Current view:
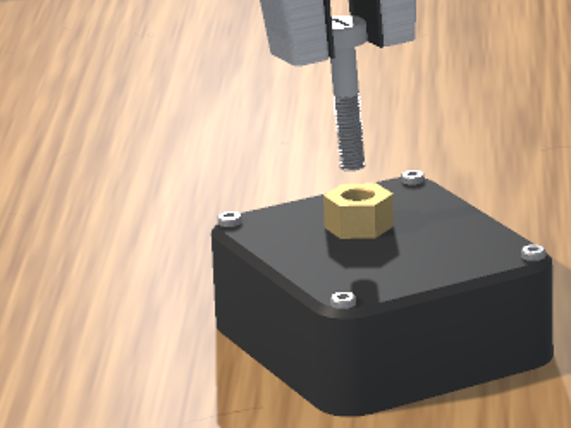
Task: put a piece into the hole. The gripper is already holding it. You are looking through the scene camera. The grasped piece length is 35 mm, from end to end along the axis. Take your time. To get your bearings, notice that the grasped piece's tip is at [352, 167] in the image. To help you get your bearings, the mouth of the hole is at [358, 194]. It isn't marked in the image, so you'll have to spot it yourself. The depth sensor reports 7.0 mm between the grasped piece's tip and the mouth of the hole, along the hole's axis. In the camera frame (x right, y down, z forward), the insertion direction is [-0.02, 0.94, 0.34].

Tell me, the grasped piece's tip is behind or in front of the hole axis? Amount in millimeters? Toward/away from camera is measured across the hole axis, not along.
In front, 1 mm
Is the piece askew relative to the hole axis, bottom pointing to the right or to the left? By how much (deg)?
Right, 2.7 degrees
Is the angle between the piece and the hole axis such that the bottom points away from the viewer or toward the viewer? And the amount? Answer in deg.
Toward, 2.1 degrees
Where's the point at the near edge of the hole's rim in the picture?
[358, 200]
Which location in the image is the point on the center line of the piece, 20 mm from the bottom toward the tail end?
[345, 83]
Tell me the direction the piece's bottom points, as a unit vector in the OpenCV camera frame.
[0.04, 0.95, 0.31]
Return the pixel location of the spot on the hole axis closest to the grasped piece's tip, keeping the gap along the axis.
[357, 166]
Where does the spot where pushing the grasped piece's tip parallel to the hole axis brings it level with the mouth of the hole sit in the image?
[353, 195]
